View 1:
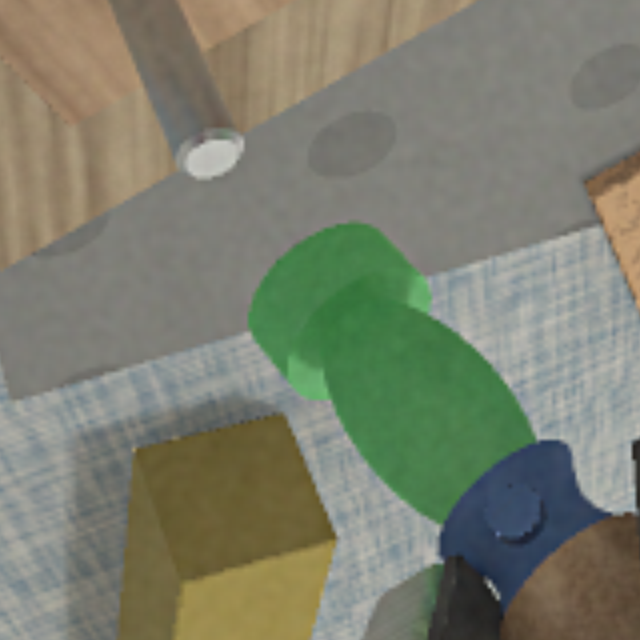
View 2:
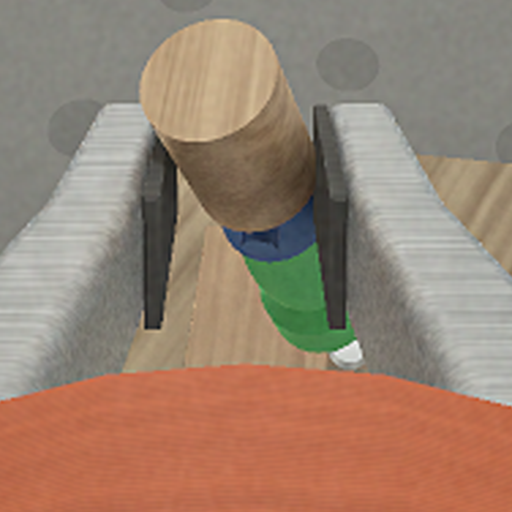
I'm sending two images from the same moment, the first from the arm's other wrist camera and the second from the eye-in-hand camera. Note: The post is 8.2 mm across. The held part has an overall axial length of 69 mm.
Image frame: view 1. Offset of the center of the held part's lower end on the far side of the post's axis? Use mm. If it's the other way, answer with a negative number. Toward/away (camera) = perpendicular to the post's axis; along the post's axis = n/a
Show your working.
View 1: leading end at [319, 287], post at [212, 158]
View 2: leading end at [322, 299], post at [349, 344]
Let g be the gap along the axis, d the offset away from view 1's camera, and s the offset to the right in view 1
s ≈ 5.0 mm
In view 1 it looks 17.2 mm out along the axis: 0.76 g + 0.64 d - 0.01 s = 17.2
In view 2 it looks 6.3 mm out along the axis: 0.32 g + 0.94 d + 0.12 s = 6.3
Solving: g = 24.7 mm, d = -2.3 mm
=> -2.3

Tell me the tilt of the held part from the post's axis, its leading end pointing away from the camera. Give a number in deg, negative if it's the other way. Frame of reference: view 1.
+2

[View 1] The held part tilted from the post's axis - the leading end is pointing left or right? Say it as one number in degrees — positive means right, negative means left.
-13
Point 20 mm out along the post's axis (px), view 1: [268, 286]
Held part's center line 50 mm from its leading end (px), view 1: [609, 621]
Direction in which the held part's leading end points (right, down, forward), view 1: [-0.62, -0.59, 0.51]
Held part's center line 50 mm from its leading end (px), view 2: [247, 154]
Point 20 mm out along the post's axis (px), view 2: [354, 305]
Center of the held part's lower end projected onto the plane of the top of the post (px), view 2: [320, 349]
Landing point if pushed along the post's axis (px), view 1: [247, 130]
